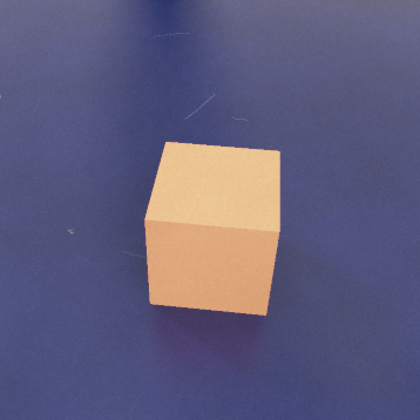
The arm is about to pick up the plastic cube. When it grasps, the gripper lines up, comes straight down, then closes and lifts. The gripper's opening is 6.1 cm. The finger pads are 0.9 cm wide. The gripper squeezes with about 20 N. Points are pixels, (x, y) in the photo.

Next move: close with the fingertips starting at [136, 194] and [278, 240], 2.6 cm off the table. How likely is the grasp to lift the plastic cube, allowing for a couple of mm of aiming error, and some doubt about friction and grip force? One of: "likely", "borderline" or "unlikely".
borderline
